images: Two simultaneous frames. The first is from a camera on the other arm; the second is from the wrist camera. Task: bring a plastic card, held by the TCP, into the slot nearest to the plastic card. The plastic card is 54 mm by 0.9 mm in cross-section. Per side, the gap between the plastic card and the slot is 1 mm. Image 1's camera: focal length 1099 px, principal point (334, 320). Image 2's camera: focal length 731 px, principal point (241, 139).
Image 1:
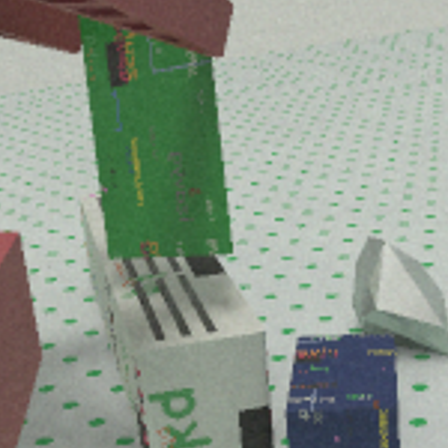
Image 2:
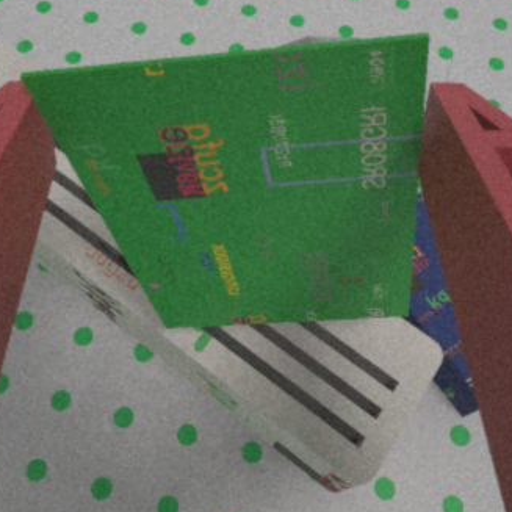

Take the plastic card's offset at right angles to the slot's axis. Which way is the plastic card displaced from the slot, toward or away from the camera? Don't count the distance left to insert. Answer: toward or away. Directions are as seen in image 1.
away

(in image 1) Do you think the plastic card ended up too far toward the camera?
No

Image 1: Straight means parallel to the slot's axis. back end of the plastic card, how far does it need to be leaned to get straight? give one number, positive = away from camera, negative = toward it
-14°

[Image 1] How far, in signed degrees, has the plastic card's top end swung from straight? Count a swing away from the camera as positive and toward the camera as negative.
+14°
